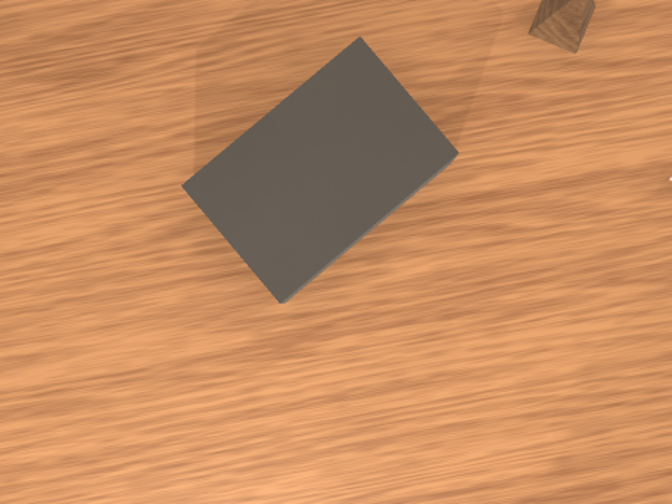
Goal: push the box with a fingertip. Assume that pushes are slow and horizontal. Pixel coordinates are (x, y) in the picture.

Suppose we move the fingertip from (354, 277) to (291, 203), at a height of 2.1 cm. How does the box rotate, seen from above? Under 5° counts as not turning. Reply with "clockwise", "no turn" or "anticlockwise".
clockwise
